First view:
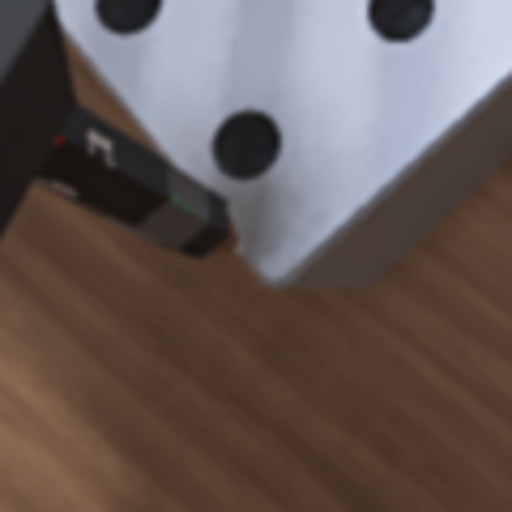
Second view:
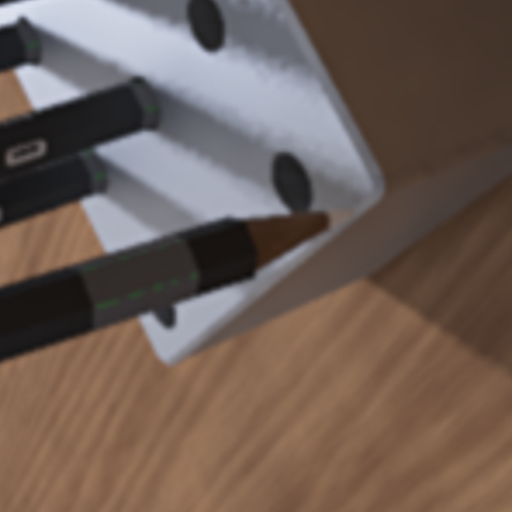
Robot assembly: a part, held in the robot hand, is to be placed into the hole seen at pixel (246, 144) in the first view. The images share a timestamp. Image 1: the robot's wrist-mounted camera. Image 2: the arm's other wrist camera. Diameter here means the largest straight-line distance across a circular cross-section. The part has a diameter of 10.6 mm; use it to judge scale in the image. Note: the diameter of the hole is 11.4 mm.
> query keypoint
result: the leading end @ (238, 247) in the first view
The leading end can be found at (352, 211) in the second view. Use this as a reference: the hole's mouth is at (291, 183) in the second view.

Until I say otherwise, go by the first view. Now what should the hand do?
Swing the part's rear end 8° down in the image, pivoting on its leading end. Shift the part 16 mm up in the image and 3 mm farther from the camera. Then push it straight in.
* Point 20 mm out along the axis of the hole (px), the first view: (205, 133)
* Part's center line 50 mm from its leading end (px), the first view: (125, 183)
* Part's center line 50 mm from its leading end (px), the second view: (60, 305)
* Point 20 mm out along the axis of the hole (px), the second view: (194, 220)
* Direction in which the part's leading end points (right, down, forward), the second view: [0.85, -0.26, 0.46]
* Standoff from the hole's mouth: 0 mm
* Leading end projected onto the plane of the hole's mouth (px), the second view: (353, 211)
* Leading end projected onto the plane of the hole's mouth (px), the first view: (239, 247)
